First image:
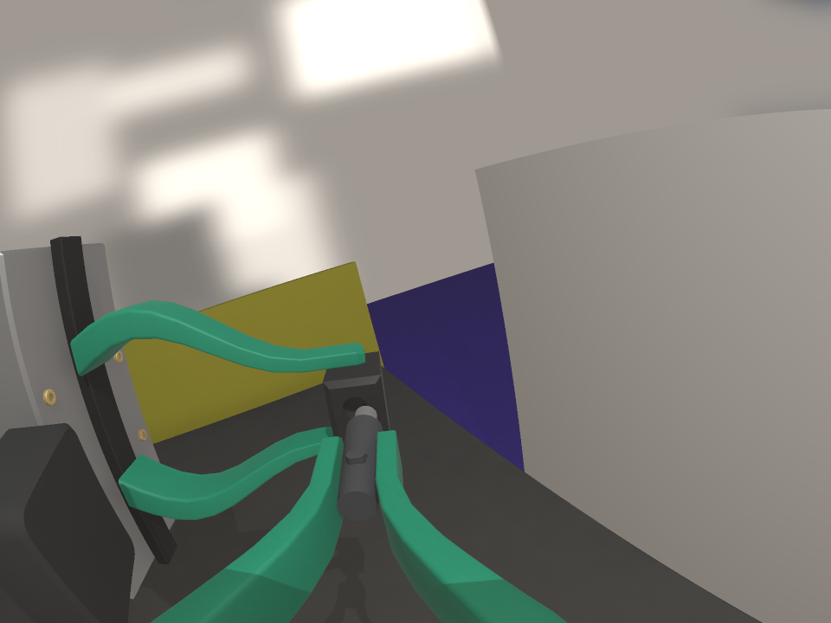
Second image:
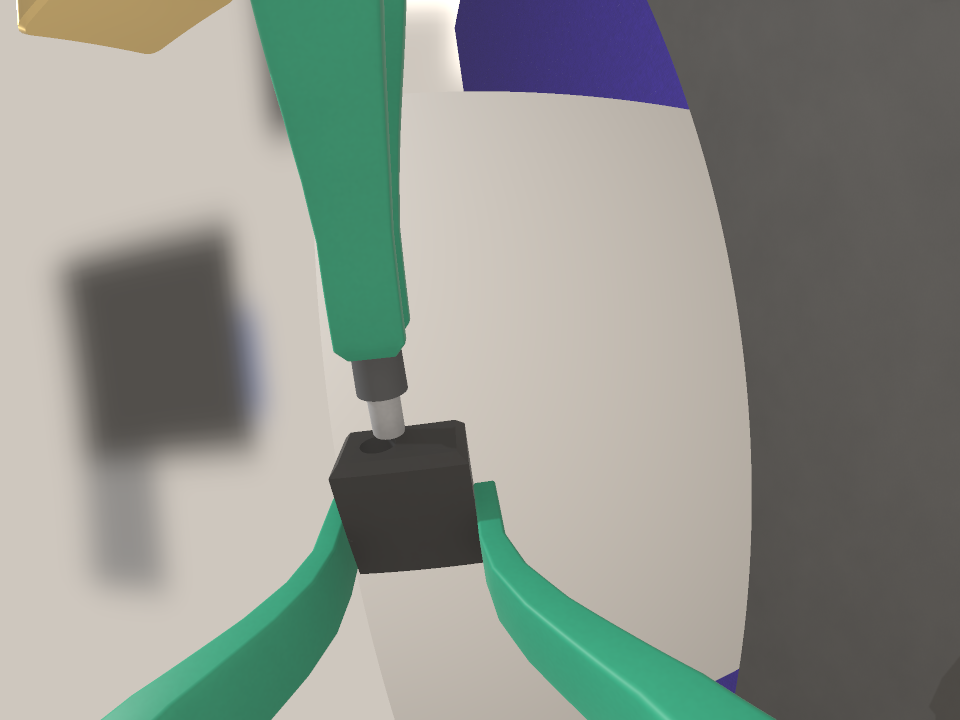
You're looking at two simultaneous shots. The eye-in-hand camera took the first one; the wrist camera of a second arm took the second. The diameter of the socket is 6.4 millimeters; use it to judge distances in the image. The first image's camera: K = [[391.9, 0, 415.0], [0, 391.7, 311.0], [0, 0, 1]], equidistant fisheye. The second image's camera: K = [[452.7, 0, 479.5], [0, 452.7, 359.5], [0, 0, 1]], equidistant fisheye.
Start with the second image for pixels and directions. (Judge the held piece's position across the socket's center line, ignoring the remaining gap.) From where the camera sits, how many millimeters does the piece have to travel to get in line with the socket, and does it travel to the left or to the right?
2.5 mm, to the left
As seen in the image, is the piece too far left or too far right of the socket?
Too far right
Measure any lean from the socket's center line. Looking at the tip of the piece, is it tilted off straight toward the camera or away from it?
Away
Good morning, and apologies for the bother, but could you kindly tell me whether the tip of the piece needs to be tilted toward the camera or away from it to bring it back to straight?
Toward
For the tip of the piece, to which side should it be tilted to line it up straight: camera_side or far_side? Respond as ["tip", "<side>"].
["tip", "camera_side"]
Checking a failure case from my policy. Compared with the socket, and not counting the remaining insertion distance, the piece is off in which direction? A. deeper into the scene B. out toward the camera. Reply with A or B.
A
